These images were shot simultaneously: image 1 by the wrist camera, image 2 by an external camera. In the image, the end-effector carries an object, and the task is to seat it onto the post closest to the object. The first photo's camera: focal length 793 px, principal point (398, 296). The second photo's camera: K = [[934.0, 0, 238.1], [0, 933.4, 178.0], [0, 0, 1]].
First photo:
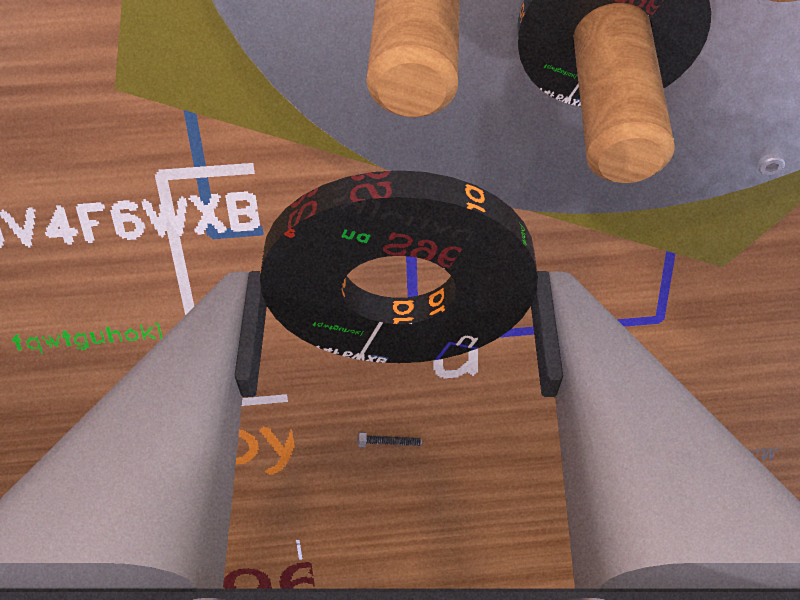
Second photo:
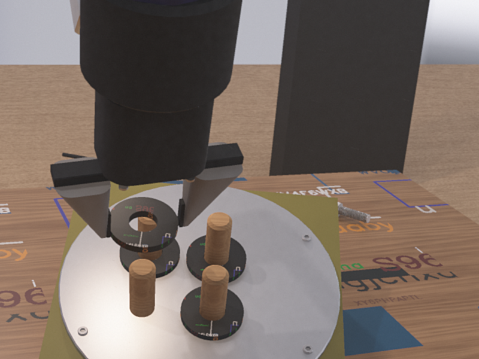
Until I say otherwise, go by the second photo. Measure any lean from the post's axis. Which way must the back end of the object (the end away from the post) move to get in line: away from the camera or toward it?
Toward it
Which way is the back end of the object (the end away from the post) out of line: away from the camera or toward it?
Away from the camera
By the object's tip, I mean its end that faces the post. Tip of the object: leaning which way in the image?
Left
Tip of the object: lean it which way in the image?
Right
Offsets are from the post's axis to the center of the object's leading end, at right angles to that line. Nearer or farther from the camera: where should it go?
farther
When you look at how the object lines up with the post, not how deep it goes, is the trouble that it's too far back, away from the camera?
No
